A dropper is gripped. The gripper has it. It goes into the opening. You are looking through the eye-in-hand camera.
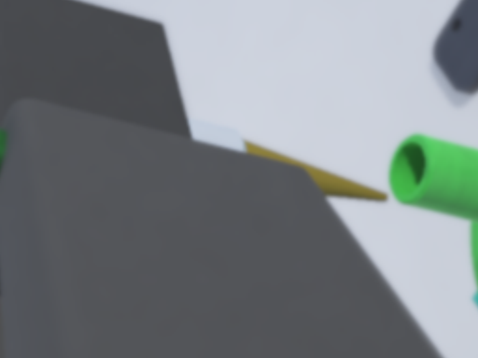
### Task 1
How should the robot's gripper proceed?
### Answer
Shift the dropper 4.6 mm toward the top of the picture and 1.2 mm to the near side. Then push it straight in.

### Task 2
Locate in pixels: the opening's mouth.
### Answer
(408, 168)

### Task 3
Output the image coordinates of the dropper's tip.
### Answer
(385, 197)

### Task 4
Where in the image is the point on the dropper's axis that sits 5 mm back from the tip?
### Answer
(352, 190)

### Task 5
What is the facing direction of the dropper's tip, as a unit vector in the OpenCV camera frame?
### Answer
[0.95, 0.24, 0.20]

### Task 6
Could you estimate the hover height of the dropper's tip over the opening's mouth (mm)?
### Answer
1.6

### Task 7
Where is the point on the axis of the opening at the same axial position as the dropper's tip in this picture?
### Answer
(398, 165)

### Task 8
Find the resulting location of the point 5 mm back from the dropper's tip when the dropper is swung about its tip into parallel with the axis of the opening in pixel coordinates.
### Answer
(352, 189)

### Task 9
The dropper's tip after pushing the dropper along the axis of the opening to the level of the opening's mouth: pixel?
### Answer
(395, 200)
